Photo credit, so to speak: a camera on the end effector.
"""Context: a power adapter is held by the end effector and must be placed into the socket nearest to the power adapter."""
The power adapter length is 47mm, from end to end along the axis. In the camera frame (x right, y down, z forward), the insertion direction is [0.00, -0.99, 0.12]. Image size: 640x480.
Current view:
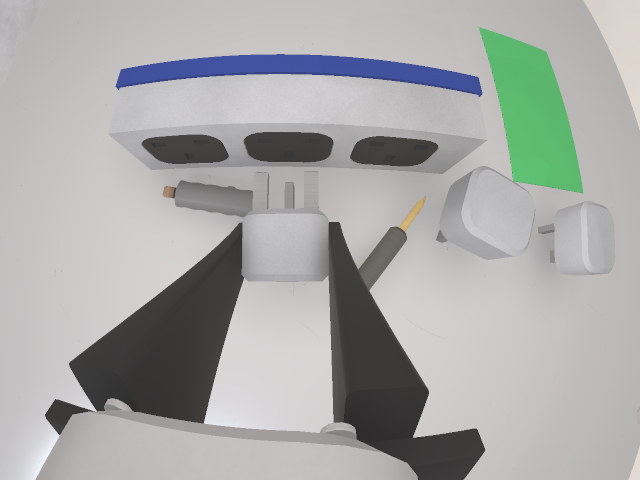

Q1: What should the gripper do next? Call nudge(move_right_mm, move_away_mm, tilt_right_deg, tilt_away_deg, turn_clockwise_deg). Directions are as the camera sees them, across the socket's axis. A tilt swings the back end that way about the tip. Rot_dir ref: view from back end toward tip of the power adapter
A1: nudge(-0.2, -0.3, 0, 0, 4)
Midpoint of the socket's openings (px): (288, 148)
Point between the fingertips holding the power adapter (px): (289, 237)
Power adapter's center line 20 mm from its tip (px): (287, 221)
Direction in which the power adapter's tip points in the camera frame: [-0.01, -0.99, 0.12]
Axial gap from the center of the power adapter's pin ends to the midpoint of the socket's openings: 15.5 mm
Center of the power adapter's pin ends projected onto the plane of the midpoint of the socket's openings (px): (289, 149)
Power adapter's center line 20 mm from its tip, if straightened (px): (287, 221)
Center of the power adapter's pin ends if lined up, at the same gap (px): (287, 179)
